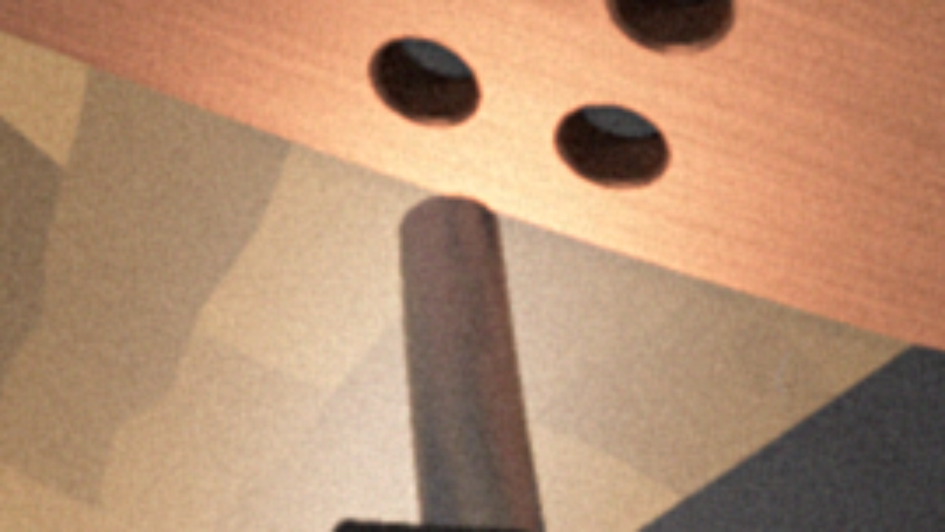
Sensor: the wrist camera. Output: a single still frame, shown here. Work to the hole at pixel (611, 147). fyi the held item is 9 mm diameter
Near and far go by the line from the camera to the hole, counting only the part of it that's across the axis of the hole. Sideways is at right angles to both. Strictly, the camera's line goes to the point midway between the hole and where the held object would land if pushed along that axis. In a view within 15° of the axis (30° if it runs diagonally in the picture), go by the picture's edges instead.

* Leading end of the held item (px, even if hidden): [448, 222]
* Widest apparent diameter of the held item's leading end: 74 px
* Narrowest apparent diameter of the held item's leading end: 53 px
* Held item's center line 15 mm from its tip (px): [461, 358]
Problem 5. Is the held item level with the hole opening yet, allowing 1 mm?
No
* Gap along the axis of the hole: 11.4 mm
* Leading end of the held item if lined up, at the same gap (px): [585, 241]
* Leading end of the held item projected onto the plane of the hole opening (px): [482, 130]
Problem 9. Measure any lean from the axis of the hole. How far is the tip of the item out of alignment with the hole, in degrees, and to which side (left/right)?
18 degrees, left
